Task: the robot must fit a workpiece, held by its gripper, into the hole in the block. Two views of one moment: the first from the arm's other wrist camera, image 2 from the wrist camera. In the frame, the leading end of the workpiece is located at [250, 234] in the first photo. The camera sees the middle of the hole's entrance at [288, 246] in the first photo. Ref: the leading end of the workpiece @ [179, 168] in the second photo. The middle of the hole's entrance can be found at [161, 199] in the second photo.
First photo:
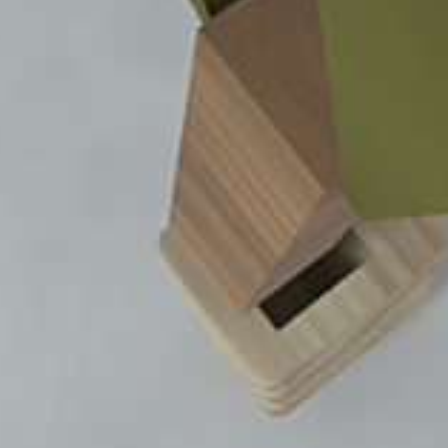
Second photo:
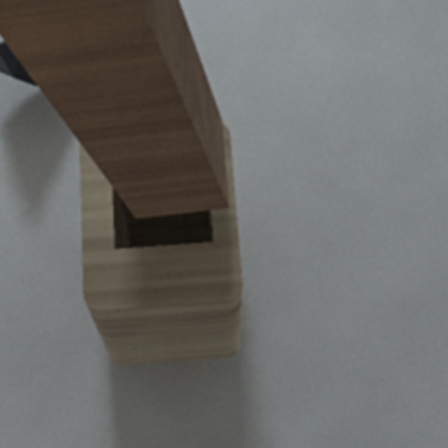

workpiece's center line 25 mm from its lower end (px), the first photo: [264, 208]
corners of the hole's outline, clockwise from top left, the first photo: [202, 236], [298, 164], [374, 255], [277, 331]
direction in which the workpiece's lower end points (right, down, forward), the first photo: [-0.15, 0.29, 0.95]
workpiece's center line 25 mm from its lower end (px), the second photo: [159, 130]
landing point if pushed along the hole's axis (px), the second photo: [180, 178]
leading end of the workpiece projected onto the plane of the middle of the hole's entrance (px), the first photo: [252, 242]
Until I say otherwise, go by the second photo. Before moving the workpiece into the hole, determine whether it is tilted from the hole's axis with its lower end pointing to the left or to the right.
right
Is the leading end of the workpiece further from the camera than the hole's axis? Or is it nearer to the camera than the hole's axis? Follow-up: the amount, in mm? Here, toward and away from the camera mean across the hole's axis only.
further, 4.6 mm
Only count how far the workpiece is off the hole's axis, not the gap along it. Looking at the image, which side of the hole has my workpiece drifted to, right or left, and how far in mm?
Right, 5.0 mm
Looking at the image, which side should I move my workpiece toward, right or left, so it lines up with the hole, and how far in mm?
Left, 5.0 mm
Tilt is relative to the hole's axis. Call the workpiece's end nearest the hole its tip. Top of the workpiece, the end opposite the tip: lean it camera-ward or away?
Away
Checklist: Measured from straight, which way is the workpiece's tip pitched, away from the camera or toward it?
The tip is pitched 3° away from the camera.
